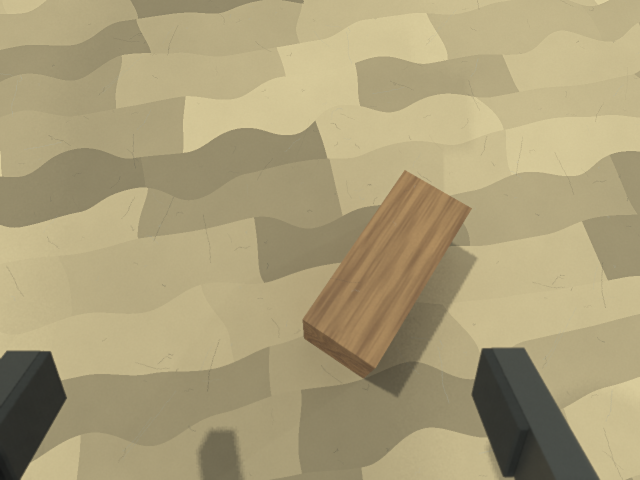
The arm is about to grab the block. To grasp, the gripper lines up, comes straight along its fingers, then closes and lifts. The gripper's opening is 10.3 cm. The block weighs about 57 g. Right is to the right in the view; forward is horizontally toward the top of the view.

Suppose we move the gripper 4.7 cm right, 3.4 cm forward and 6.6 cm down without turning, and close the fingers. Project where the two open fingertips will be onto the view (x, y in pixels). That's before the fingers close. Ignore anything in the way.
(274, 304) and (528, 303)

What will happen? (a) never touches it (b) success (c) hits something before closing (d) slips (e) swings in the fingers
b

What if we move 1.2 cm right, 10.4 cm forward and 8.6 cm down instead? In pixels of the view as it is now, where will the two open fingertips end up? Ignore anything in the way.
(210, 173) and (419, 173)
